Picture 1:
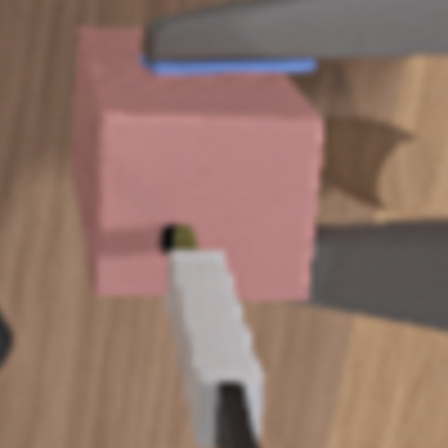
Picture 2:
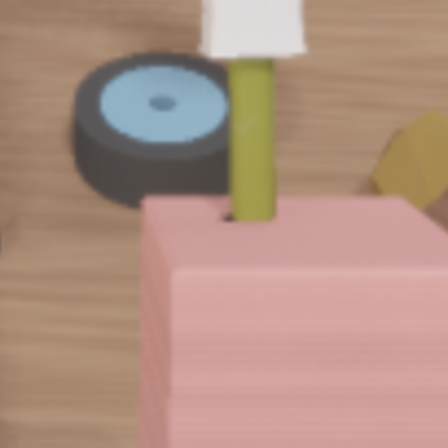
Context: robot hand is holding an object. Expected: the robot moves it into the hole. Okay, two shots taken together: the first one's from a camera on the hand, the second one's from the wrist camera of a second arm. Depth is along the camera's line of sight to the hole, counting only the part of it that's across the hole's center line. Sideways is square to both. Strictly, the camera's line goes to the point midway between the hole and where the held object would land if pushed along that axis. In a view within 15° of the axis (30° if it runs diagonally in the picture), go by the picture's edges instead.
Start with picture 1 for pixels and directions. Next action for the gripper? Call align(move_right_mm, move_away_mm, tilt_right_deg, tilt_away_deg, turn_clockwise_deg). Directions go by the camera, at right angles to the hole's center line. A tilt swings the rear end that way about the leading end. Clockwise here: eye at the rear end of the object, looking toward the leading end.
align(-1.3, 0.0, 2, -1, 1)
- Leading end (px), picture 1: [183, 236]
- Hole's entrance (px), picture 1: [173, 239]
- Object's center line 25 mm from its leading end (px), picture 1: [206, 324]
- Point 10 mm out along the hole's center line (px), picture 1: [183, 269]
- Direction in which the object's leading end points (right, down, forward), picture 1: [0.05, -0.31, 0.95]
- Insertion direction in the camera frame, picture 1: [0.03, -0.27, 0.96]
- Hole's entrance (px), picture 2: [245, 218]
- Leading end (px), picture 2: [253, 218]
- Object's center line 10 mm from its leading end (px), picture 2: [252, 95]
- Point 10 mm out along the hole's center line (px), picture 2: [248, 96]
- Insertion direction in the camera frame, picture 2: [0.00, 0.99, 0.17]
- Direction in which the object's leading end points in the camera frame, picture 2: [0.04, 0.99, 0.15]
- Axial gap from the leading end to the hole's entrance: 0.2 mm
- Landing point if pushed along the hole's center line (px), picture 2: [253, 221]
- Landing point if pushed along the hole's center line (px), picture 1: [183, 236]
